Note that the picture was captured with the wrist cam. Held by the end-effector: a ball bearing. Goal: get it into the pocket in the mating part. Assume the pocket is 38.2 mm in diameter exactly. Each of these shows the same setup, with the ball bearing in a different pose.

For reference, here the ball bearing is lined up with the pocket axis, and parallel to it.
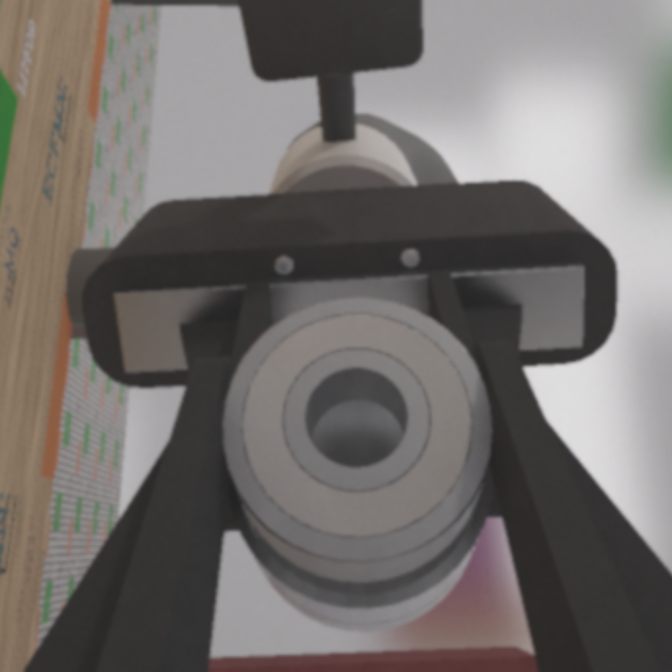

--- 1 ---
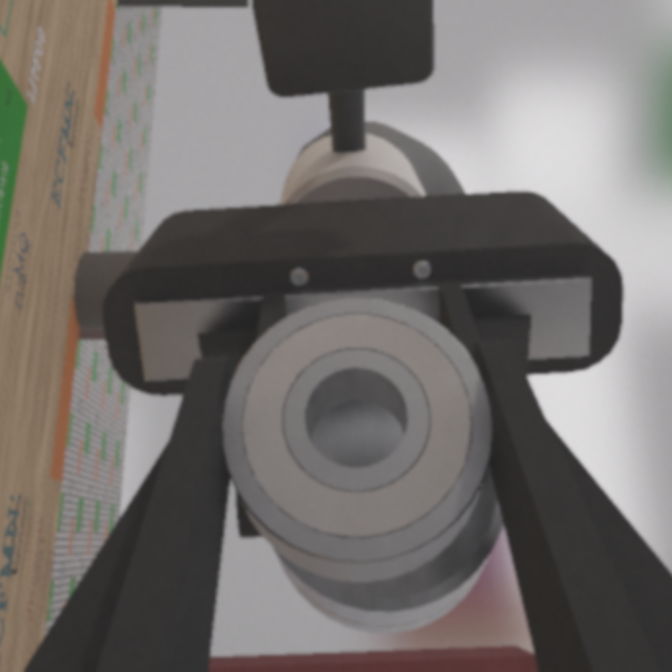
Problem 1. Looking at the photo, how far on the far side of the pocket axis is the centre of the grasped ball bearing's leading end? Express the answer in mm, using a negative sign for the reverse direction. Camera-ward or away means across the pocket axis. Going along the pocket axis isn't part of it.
-1

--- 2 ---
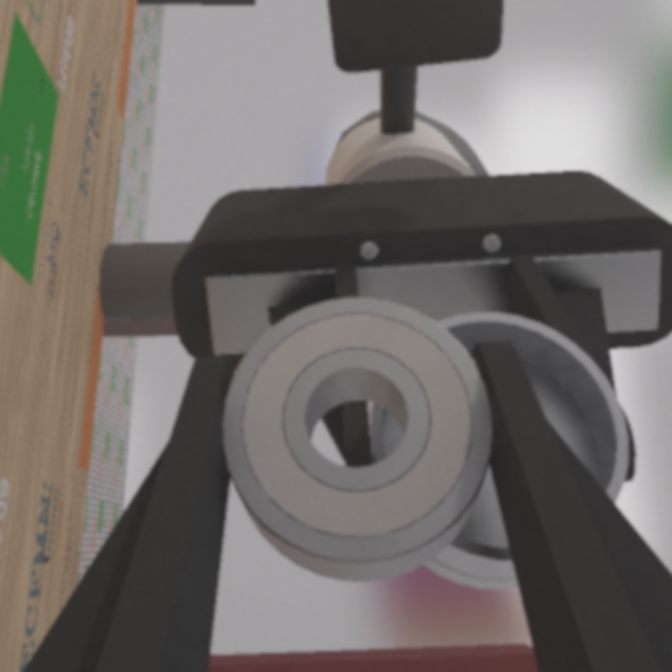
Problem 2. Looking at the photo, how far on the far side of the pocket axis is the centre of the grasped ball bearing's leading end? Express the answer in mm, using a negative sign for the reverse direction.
-12

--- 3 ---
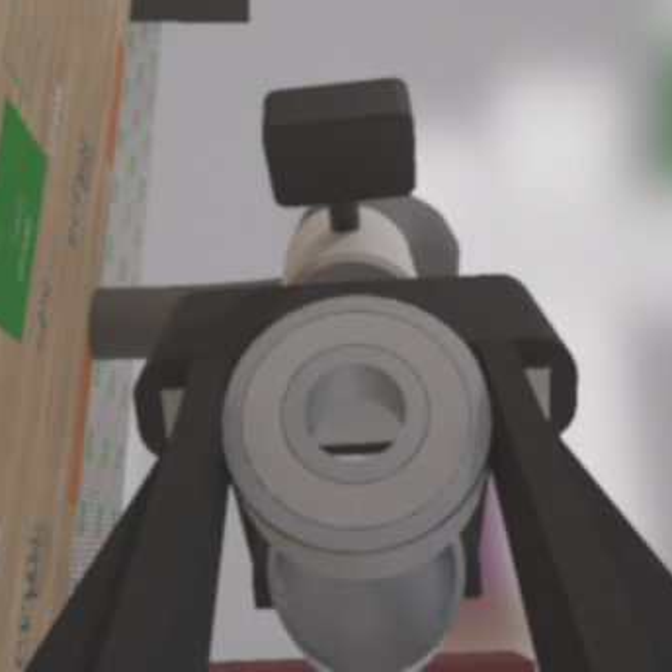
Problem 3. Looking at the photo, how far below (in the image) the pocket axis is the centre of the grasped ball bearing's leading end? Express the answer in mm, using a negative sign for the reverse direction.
-3

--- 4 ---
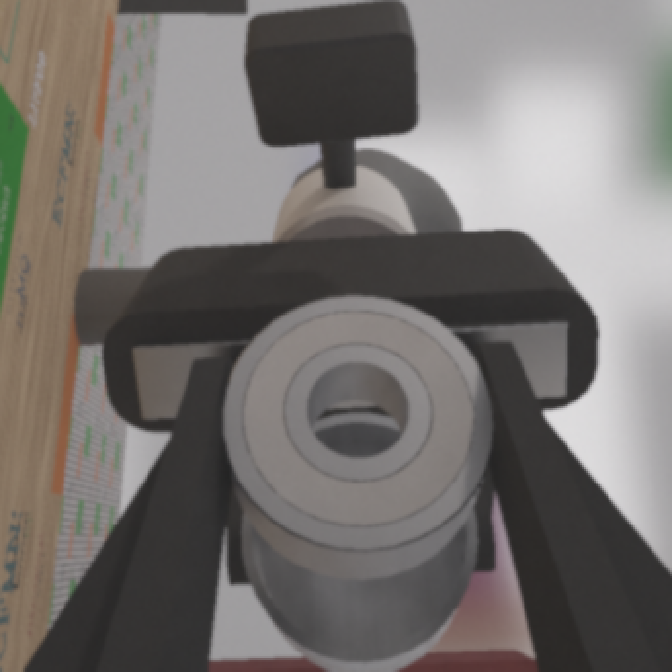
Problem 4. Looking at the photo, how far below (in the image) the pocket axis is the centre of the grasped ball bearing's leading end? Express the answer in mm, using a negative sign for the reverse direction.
-4

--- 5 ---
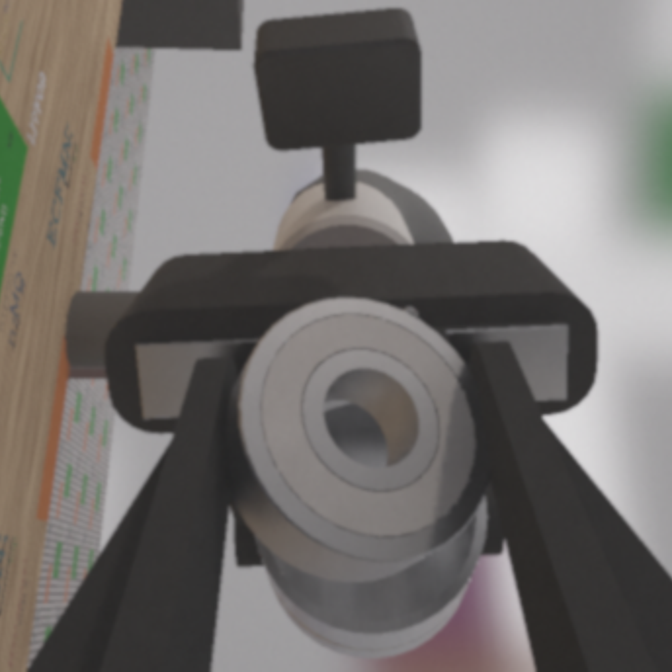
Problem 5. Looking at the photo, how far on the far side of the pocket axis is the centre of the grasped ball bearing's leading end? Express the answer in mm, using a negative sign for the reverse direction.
-1
